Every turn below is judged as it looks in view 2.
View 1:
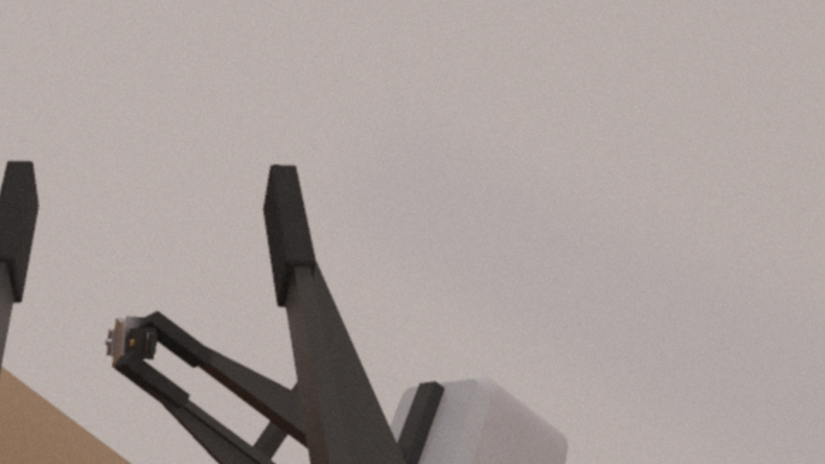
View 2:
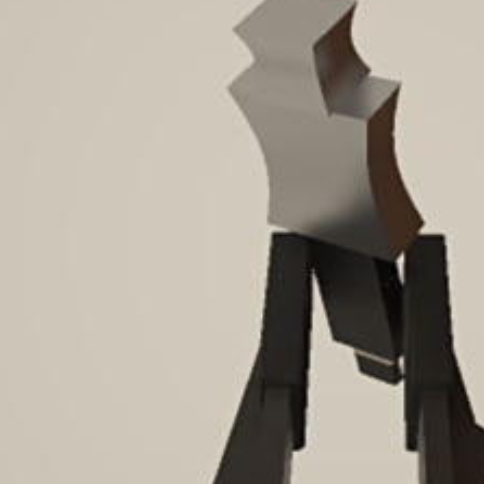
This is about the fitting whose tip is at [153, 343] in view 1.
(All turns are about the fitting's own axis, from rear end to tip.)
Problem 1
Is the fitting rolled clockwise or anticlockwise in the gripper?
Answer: Clockwise

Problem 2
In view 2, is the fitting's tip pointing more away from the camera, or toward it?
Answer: Away
